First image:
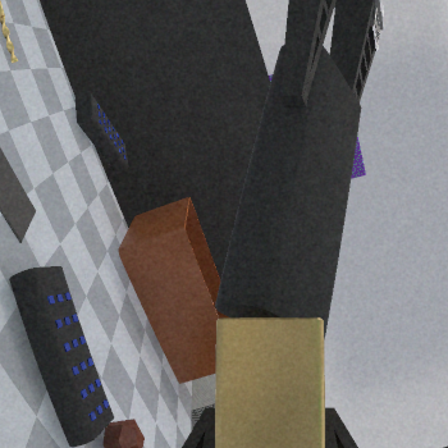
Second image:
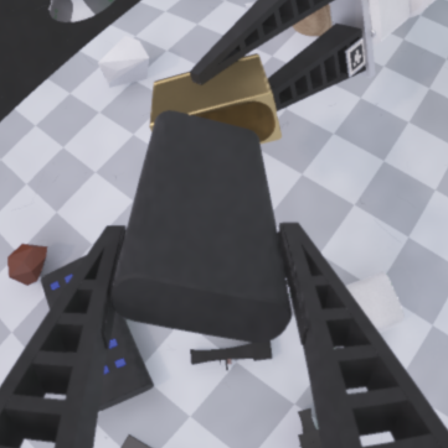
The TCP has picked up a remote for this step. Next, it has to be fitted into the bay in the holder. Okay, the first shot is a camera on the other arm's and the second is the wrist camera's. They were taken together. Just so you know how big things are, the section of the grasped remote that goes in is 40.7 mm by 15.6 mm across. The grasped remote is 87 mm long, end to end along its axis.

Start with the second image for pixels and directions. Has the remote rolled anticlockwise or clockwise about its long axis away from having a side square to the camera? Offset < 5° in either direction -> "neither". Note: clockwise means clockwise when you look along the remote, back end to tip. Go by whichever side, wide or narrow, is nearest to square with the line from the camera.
clockwise

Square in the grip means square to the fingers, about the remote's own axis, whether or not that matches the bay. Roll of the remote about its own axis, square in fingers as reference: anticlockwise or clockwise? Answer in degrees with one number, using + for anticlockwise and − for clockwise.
-15

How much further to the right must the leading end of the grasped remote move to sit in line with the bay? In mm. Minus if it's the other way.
4.2

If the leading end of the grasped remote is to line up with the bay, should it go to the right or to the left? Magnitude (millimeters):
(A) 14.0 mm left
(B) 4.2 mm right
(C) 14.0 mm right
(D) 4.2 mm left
B

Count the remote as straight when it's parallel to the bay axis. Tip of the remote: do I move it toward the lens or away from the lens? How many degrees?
Toward the lens, 11°

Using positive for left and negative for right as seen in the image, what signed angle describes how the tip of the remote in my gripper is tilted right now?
-2°

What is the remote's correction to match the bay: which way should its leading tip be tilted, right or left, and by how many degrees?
Left, 2 degrees

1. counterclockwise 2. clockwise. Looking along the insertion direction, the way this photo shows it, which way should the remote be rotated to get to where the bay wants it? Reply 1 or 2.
1
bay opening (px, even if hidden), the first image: (269, 338)
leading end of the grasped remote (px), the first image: (273, 330)
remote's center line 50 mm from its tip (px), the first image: (305, 169)
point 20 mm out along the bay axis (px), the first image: (269, 264)
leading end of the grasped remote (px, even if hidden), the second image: (206, 137)
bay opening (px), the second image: (217, 132)
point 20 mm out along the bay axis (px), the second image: (220, 165)
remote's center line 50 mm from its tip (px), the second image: (204, 215)
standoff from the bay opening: 2.9 mm
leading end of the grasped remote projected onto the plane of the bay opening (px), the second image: (206, 132)
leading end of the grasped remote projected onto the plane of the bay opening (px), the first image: (273, 340)

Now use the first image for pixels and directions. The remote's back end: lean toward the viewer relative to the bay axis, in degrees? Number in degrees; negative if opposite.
0

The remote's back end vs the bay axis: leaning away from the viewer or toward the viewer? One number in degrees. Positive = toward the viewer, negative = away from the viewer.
0
